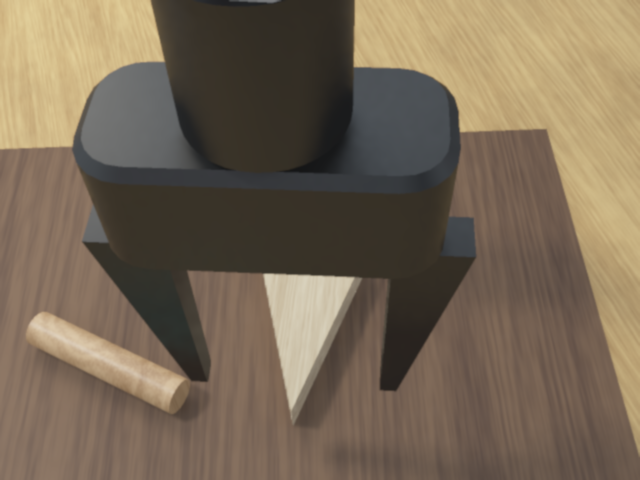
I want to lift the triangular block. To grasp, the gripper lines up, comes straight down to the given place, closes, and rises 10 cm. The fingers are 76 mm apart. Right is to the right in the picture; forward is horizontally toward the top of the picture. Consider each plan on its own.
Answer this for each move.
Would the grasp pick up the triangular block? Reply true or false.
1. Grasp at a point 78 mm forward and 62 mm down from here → true
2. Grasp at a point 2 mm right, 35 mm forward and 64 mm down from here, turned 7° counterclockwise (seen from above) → true
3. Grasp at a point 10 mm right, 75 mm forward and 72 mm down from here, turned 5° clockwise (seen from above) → true
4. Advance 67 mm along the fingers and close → false
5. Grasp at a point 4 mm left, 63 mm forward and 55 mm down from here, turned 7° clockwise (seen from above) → false
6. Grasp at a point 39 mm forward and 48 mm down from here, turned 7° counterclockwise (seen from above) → false
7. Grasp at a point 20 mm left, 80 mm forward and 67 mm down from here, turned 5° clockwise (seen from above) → false
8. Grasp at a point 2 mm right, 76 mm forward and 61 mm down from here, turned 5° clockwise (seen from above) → true
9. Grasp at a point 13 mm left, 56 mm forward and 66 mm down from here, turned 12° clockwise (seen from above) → true
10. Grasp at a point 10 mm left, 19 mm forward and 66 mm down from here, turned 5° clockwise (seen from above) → true
